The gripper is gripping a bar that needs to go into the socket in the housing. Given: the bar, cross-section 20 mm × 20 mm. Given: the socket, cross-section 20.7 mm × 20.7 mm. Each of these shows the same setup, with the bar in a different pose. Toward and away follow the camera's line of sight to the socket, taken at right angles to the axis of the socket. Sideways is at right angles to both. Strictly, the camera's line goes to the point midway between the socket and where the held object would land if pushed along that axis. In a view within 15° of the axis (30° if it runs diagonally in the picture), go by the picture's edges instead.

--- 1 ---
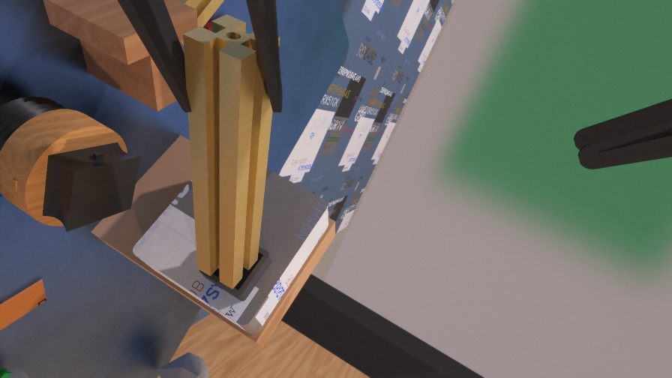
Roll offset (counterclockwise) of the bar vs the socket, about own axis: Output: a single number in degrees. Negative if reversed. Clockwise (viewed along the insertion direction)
+2.4
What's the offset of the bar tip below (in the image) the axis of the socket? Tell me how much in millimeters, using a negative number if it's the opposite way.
+2.7
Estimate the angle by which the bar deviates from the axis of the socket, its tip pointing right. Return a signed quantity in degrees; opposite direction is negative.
-10.6
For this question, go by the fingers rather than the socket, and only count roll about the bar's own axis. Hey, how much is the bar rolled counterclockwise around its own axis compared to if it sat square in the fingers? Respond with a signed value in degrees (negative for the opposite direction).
-27.0
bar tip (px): (228, 264)
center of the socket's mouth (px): (234, 261)
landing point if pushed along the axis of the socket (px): (230, 267)

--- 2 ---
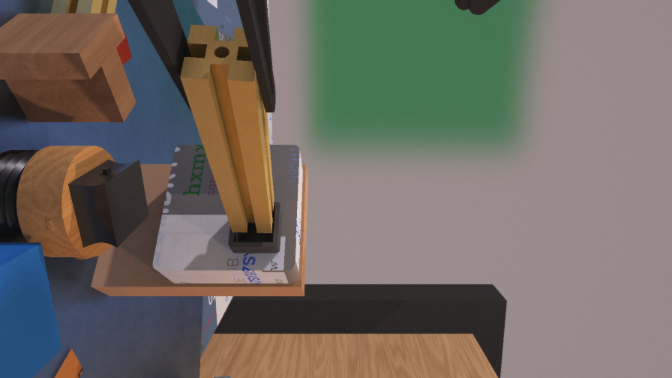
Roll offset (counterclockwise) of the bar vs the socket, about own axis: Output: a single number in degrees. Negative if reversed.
0.0
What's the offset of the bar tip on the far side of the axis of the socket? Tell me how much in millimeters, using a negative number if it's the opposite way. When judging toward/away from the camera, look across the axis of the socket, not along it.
+2.8
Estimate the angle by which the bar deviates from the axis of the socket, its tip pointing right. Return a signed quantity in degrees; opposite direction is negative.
-4.7
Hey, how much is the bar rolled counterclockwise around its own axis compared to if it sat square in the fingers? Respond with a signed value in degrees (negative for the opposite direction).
0.0
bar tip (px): (253, 214)
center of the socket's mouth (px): (254, 223)
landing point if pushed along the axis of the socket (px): (255, 218)

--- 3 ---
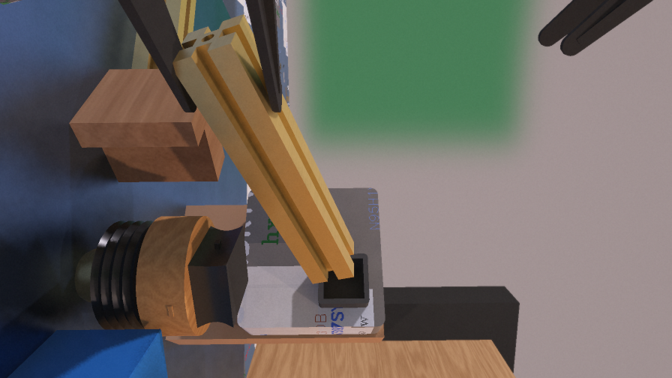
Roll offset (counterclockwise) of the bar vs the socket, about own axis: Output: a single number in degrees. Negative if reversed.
+1.0
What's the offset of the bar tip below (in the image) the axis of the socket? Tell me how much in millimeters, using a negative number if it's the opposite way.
-2.7
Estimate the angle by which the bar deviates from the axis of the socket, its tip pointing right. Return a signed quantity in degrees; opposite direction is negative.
+18.7
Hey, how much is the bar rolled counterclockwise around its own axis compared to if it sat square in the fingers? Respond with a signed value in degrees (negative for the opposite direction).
-1.7
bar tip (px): (333, 262)
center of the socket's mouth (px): (343, 278)
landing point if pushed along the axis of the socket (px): (333, 272)

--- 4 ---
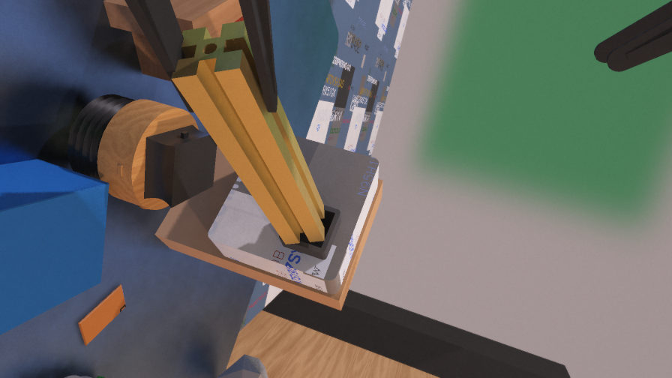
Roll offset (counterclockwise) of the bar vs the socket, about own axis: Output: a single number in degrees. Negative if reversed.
+21.8
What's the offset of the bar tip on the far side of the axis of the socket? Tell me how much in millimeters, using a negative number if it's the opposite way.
-1.0
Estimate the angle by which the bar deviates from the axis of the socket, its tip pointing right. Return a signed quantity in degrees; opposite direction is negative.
+5.9
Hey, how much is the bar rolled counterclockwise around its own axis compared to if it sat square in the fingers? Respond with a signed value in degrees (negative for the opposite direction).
+1.1
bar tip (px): (305, 224)
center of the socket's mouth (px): (310, 224)
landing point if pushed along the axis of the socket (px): (305, 227)

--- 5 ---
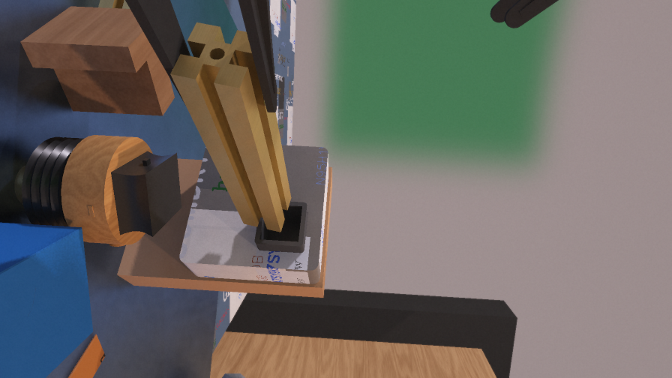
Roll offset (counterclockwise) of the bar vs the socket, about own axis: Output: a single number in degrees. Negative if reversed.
-9.4
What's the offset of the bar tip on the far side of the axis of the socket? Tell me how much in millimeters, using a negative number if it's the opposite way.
+5.7
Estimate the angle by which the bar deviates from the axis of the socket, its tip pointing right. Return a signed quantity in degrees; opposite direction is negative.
-0.3
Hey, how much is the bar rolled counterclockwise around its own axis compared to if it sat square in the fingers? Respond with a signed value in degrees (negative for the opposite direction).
-13.1
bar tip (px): (267, 210)
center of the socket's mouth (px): (281, 222)
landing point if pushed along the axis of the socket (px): (269, 216)

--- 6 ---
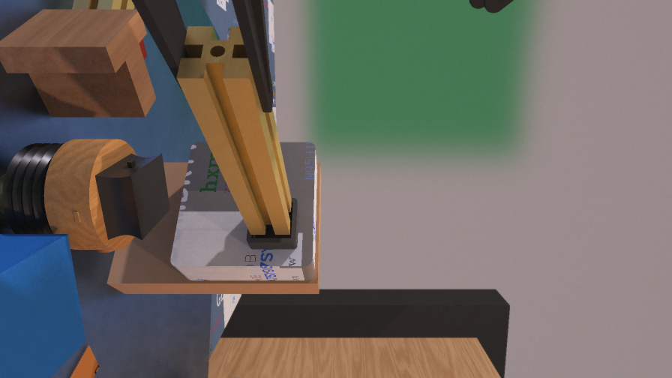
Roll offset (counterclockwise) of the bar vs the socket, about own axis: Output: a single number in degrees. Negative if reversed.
0.0
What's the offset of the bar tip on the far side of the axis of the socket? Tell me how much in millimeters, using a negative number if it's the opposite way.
0.0
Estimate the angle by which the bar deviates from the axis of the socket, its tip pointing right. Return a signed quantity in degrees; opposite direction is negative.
0.0
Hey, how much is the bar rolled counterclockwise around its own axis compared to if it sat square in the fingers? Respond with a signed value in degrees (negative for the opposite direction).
0.0
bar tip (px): (271, 216)
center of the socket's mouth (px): (272, 219)
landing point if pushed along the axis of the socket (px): (272, 219)
